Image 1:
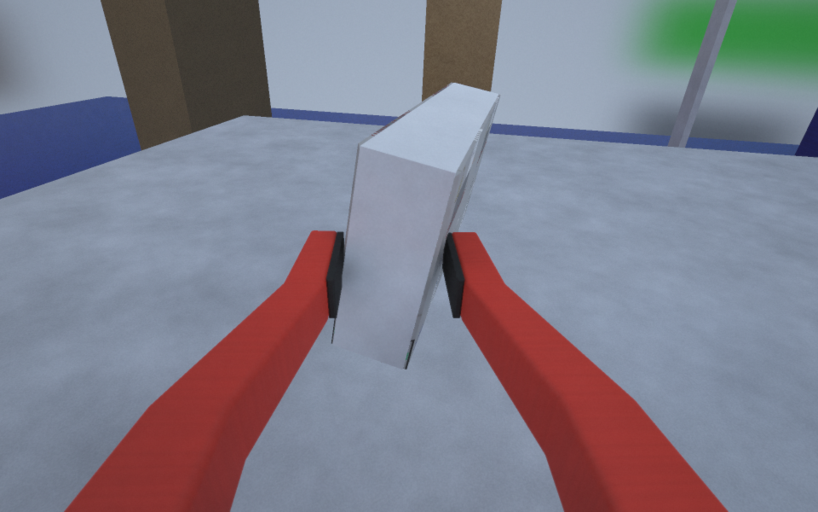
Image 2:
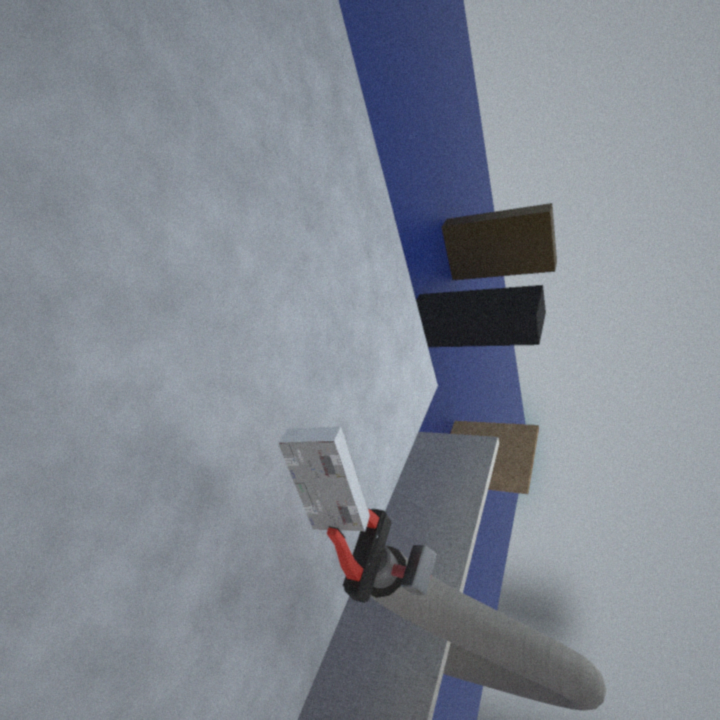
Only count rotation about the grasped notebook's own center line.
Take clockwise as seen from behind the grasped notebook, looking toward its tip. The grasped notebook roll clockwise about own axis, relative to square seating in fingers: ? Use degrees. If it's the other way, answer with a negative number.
+10
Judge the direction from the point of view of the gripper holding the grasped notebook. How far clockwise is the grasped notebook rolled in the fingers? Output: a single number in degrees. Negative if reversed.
+10
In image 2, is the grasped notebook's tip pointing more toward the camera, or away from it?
Toward
